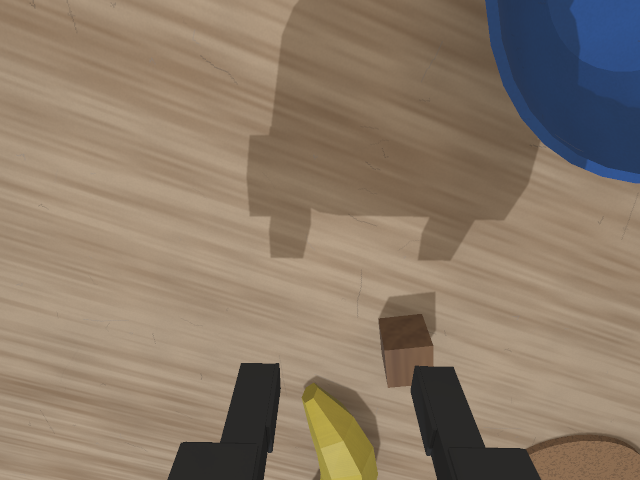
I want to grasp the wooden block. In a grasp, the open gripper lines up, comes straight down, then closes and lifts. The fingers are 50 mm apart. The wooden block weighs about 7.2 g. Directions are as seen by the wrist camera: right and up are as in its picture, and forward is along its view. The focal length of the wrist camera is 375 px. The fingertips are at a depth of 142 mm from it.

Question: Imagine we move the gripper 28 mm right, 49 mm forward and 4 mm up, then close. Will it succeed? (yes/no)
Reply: yes

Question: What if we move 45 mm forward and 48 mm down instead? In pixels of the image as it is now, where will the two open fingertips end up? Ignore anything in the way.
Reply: (289, 439) and (389, 441)

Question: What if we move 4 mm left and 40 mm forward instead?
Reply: (281, 345) and (384, 347)
